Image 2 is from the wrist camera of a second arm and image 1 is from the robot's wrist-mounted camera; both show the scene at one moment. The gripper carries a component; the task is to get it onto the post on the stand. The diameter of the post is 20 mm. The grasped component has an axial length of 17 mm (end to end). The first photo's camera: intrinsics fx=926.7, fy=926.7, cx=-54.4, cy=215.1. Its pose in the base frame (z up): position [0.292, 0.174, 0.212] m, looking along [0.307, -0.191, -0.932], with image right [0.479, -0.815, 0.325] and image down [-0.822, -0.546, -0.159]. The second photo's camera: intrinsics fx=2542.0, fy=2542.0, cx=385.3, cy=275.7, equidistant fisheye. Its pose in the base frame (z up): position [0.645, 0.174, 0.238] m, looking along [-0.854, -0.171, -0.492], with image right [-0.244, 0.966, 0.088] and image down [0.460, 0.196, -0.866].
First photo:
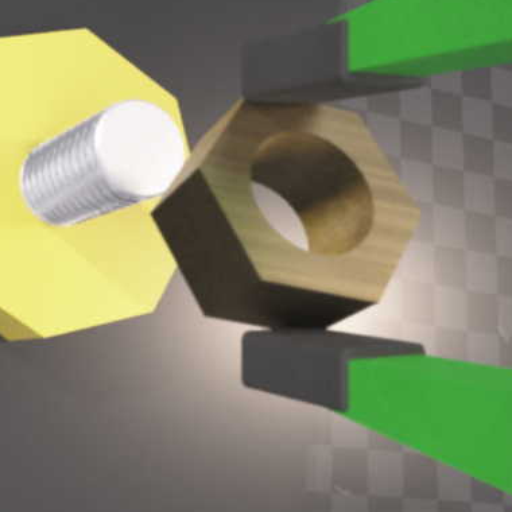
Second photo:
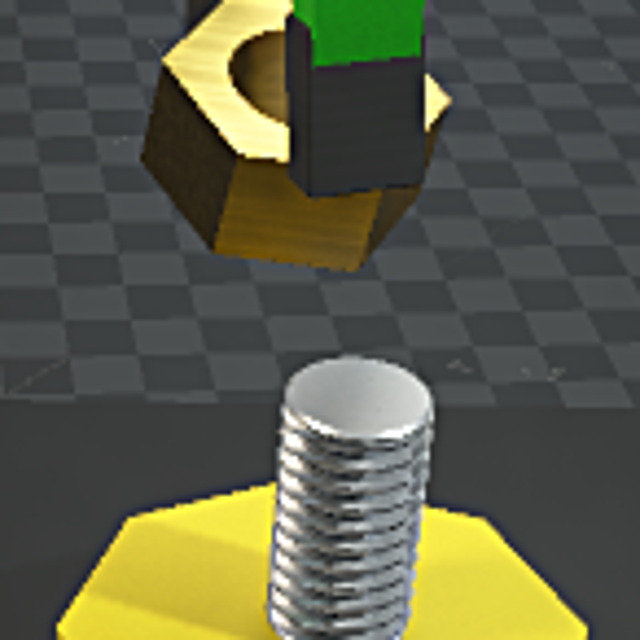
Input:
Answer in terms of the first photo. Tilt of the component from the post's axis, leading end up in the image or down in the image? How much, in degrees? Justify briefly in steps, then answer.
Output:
Leading end at [252, 235]
10 mm back along its center line: [286, 210]
If it were straight, that would be at [293, 226]
The difference has a component of 17.1 px up in the image
At about 6.46 px/mm, that's 17.1 / 6.46 = 2.6 mm
Its tail end leans asin(2.6 / 10) = 15° that way, so its leading end points down in the image
Final answer: Down, 15°
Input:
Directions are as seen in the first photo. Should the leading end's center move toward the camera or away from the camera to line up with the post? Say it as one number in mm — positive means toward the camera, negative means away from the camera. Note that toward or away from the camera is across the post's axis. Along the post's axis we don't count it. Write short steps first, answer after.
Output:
The first photo: leading end at [252, 235], post at [142, 147]
The second photo: leading end at [279, 180], post at [359, 394]
Let g be the gap along the axis, d the offset away from the first photo's camera, and s the offset downward in the first photo
s ≈ 20.6 mm
In the first photo it looks 10.6 mm out along the axis: 0.56 g + 0.83 d - 0.09 s = 10.6
In the second photo it looks 26.7 mm out along the axis: 0.85 g - 0.33 d + 0.42 s = 26.7
Solving: g = 21.4 mm, d = 0.5 mm
Final answer: 0.5
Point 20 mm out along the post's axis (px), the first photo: [204, 120]
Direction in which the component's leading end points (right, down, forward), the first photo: [-0.24, 0.41, 0.88]
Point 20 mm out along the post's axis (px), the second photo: [372, 259]
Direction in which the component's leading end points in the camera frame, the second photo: [-0.23, 0.72, 0.66]
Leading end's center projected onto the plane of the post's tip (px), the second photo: [268, 322]
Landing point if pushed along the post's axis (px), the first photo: [179, 251]
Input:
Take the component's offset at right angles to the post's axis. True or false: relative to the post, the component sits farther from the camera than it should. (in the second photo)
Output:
True
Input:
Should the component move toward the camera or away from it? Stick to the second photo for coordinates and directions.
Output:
toward
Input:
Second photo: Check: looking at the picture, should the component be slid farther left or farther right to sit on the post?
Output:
Farther right
